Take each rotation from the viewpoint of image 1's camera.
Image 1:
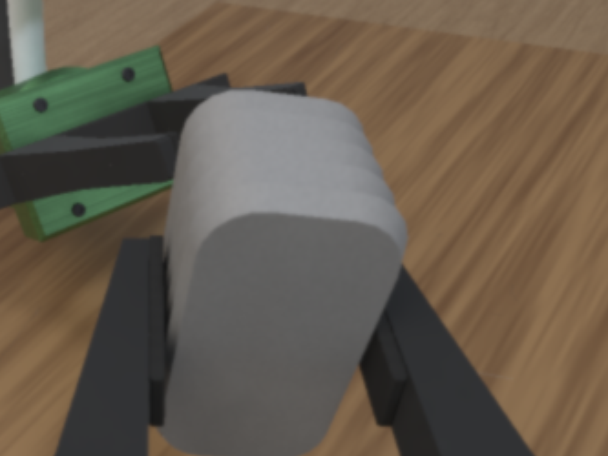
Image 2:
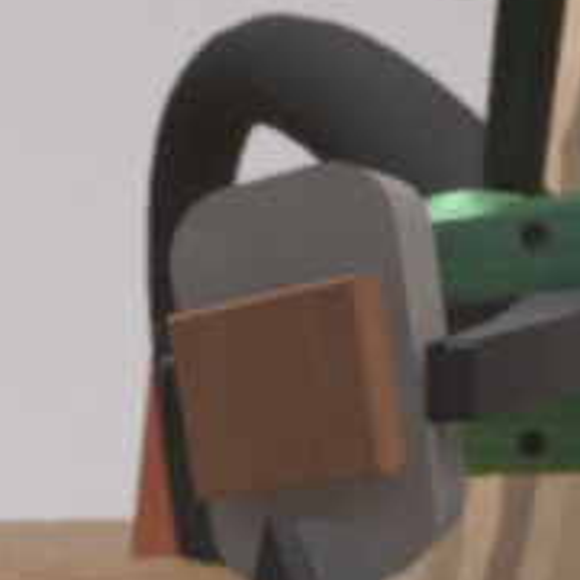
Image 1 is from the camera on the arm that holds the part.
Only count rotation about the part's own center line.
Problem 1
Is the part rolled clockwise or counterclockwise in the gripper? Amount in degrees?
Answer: Clockwise, 7 degrees
